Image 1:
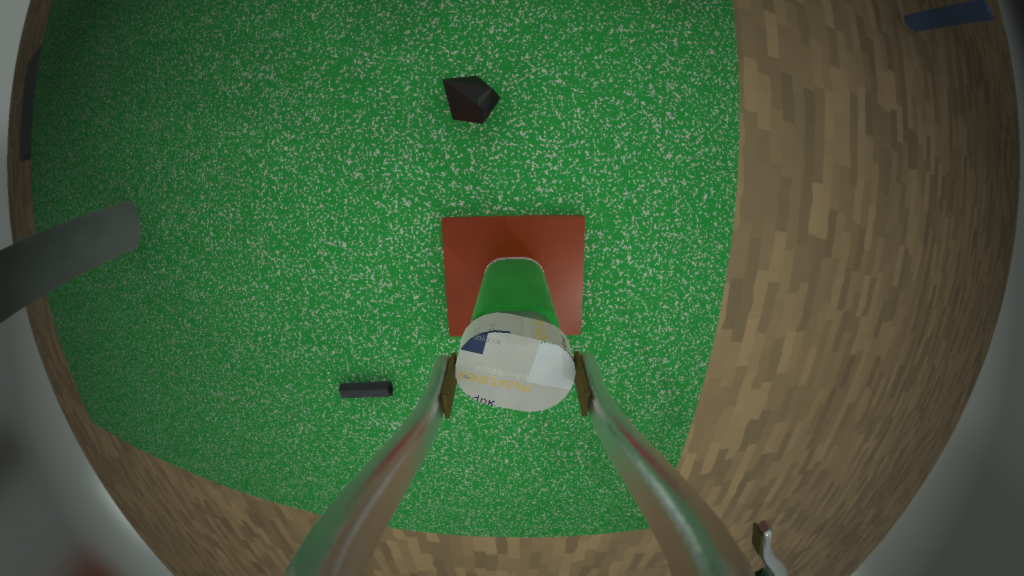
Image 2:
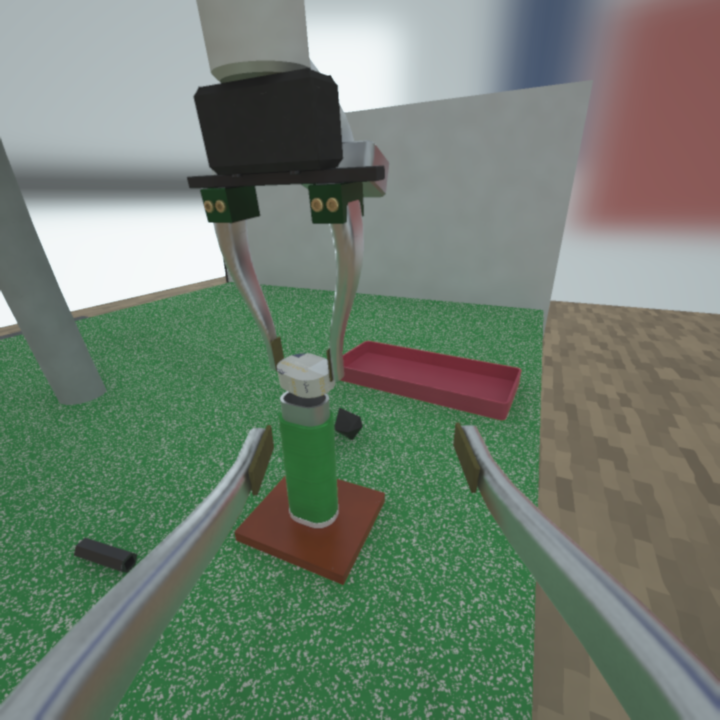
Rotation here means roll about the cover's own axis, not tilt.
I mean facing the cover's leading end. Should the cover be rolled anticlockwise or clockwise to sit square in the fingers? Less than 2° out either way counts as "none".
clockwise
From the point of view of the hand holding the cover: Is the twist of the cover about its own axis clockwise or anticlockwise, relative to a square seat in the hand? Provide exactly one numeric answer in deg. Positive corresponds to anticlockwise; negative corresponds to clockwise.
-15
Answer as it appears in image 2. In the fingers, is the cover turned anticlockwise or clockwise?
clockwise
